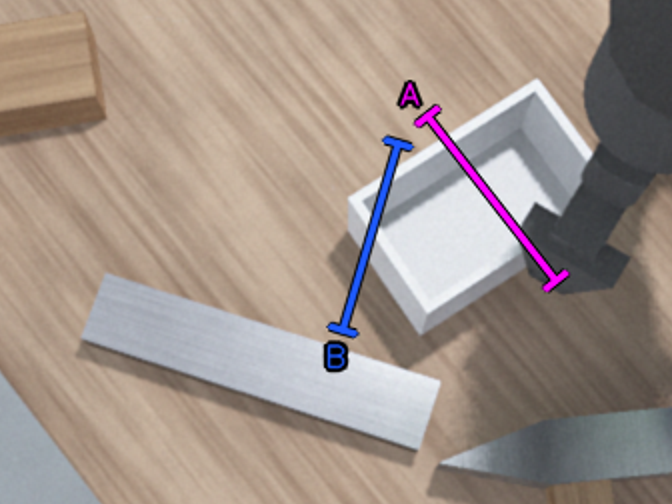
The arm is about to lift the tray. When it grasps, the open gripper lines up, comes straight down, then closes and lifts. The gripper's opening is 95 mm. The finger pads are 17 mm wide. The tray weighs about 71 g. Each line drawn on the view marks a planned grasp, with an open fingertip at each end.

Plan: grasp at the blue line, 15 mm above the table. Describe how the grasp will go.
It slips out as the fingers close.
